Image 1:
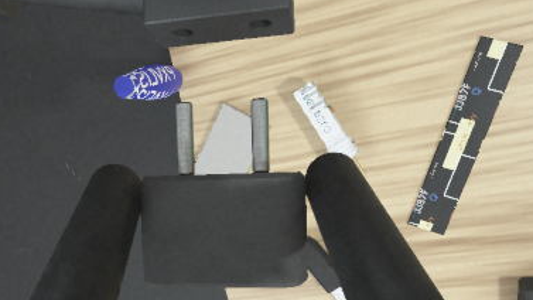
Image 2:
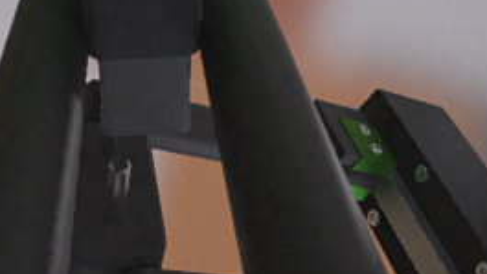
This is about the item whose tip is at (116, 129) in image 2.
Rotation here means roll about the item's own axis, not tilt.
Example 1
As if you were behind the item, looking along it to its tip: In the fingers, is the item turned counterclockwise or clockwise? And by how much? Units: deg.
6° counterclockwise

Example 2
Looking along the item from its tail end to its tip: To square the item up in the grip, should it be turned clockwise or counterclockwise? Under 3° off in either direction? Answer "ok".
Clockwise
